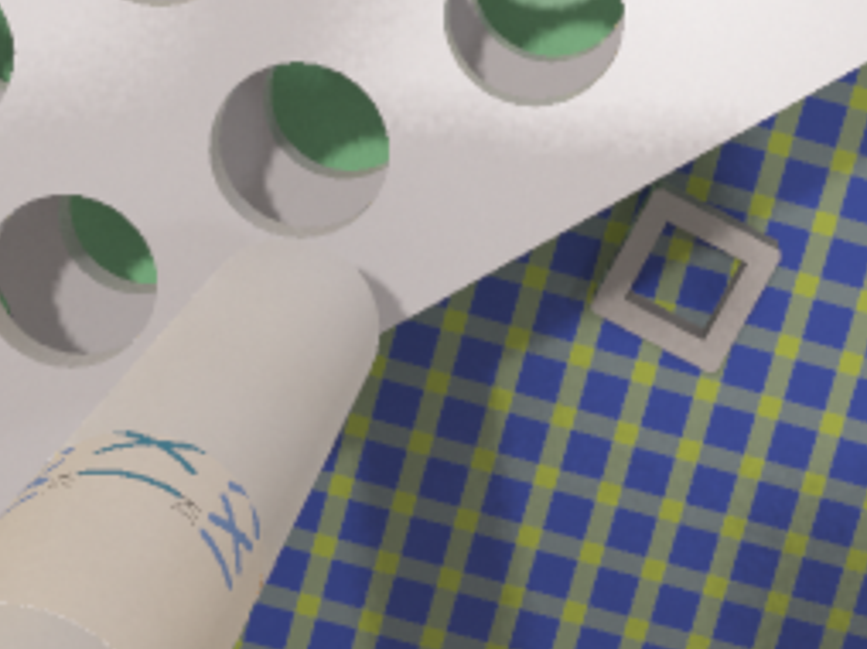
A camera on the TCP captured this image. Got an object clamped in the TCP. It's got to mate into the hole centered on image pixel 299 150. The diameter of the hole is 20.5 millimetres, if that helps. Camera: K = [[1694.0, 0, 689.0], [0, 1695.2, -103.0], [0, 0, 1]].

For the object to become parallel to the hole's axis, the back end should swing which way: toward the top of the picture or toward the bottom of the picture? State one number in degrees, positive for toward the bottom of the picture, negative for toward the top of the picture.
1
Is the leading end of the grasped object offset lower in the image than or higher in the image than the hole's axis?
Lower
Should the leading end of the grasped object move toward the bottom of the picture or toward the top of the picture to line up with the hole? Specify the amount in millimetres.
15 mm up
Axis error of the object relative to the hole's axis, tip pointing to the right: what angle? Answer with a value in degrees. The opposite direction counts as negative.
0
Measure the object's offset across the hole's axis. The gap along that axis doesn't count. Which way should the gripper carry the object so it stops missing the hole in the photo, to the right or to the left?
It should carry it to the left.
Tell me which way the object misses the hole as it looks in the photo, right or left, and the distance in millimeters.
Right, 2 millimeters
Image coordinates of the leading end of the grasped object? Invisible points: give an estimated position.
[290, 324]
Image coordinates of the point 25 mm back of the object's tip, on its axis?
[227, 418]
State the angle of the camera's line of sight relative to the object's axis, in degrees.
23
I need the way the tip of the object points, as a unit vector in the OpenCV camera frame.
[-0.01, -0.09, 1.00]
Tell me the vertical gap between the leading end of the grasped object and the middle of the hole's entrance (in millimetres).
16
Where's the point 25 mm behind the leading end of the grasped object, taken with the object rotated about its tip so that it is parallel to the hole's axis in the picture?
[227, 422]
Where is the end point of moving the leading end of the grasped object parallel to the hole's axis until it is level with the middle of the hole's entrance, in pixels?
[321, 276]
